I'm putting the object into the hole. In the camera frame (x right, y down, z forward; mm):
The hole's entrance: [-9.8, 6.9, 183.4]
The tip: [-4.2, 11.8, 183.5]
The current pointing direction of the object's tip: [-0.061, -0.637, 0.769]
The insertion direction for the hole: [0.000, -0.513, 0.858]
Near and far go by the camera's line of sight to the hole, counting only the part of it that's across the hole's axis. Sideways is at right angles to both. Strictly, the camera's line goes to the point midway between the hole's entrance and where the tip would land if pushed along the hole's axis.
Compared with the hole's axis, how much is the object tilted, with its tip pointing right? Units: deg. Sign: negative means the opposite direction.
-4.1

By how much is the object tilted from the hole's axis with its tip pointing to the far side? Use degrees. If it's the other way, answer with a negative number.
-8.5

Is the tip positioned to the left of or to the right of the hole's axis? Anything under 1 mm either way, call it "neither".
right

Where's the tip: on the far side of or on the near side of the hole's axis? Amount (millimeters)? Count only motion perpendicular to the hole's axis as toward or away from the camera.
3.9 mm to the far side
